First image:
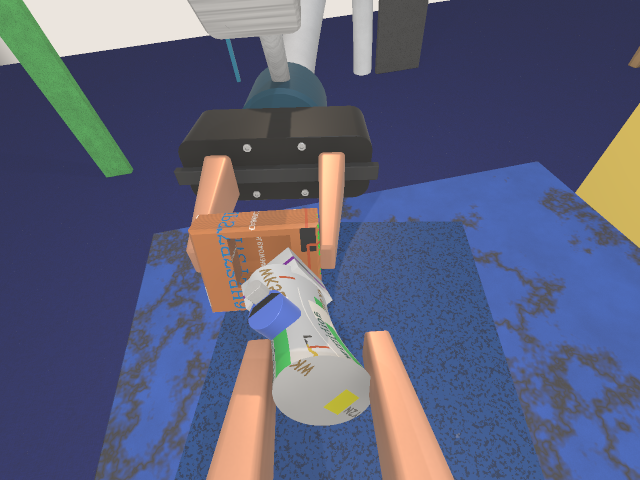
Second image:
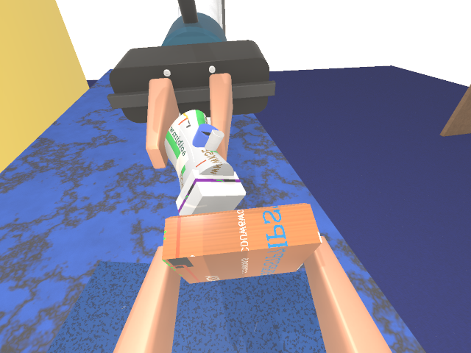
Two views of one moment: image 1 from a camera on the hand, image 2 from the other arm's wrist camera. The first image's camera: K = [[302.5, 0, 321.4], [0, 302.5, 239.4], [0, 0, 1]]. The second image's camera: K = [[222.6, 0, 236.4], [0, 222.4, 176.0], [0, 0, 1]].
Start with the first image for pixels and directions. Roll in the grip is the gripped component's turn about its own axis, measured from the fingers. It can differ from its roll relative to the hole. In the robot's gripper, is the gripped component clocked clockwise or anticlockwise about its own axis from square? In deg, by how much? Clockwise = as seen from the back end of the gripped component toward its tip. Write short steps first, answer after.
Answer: Across its tip, its midline runs from (261, 298) to (303, 264)
Square in the fingers, that would run from (255, 288) to (308, 274)
So it's rolled about 32° anticlockwise
So: Anticlockwise, 32 degrees
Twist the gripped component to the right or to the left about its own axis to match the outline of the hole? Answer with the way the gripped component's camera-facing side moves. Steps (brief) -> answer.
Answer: Across its tip, its midline runs from (261, 298) to (303, 264)
Matched to the hole, that would run from (255, 288) to (308, 274)
So it's rolled about 32° to the left
So: Right
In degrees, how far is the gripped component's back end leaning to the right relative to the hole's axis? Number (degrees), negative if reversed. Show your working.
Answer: Tip at (282, 281)
50 mm back along its center line: (324, 385)
If it were straight, that would be at (272, 395)
The difference has a component of 50.8 px to the right
At about 3.54 px/mm, that's 50.8 / 3.54 = 14.4 mm
Its back end leans asin(14.4 / 50) = 17° that way, so its tip points to the left
So: 17
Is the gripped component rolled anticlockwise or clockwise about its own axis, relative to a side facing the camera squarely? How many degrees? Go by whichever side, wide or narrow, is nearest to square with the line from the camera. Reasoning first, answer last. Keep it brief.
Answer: Across its tip, its midline runs from (261, 298) to (303, 264)
Square to the camera, that would run from (256, 292) to (307, 270)
So it's rolled about 21° anticlockwise
So: Anticlockwise, 21 degrees
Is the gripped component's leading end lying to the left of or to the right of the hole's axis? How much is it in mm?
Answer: Right, 9.4 mm
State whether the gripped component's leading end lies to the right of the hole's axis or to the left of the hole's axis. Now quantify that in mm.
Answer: Right, 9.4 mm
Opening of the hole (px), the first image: (262, 262)
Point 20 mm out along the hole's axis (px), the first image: (256, 292)
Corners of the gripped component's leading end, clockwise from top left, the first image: (242, 283), (287, 247), (318, 278), (278, 310)
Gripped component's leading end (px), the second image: (215, 210)
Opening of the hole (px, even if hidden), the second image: (235, 226)
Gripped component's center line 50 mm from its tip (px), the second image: (187, 141)
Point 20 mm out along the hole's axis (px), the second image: (231, 187)
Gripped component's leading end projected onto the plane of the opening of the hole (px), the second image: (216, 230)
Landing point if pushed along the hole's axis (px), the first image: (283, 266)
